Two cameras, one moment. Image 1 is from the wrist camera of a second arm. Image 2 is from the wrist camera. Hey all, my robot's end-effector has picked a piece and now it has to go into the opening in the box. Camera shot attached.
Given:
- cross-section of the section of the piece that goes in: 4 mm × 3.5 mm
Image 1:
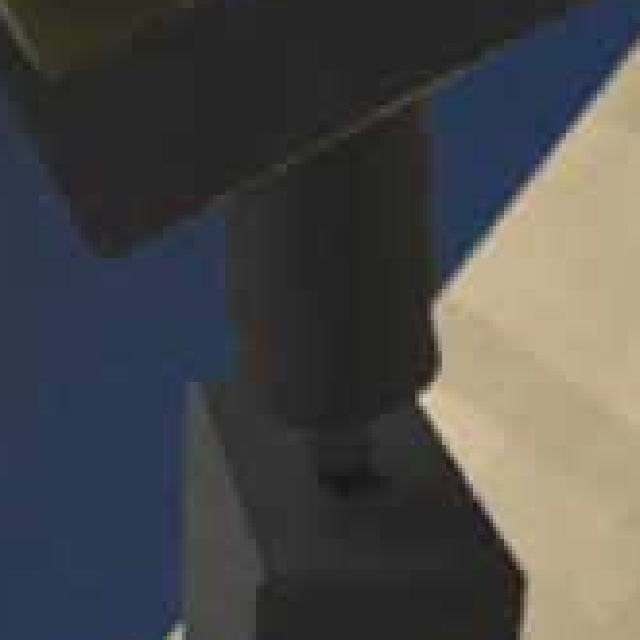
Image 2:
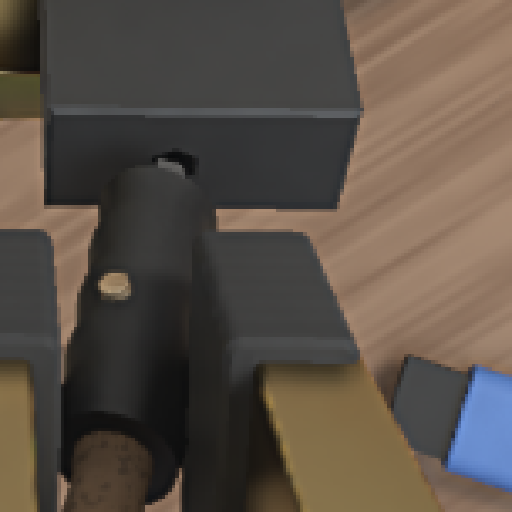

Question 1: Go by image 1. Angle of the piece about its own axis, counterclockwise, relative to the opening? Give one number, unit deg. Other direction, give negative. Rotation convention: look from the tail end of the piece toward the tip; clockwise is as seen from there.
+21
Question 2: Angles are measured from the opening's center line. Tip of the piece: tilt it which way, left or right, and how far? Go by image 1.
6° to the left
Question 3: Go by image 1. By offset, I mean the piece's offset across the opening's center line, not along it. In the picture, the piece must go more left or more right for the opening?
More right
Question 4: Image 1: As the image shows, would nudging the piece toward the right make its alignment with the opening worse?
No
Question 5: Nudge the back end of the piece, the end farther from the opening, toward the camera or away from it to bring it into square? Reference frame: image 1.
Away from it
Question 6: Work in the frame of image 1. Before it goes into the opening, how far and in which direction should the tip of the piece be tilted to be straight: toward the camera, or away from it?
13° toward the camera
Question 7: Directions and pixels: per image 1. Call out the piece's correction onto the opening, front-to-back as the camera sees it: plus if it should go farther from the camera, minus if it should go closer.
+1.2 mm
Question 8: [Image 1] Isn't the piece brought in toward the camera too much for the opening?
Yes
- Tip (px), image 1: [340, 453]
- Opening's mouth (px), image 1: [356, 478]
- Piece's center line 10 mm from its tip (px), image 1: [330, 291]
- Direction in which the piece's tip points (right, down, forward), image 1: [0.11, 0.78, 0.61]
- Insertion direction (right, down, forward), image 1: [-0.01, 0.90, 0.43]
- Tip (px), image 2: [165, 175]
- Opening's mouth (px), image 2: [173, 167]
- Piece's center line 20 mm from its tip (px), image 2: [134, 348]
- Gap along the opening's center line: 1.9 mm
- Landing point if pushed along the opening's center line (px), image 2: [163, 158]
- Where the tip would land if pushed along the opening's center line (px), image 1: [338, 486]
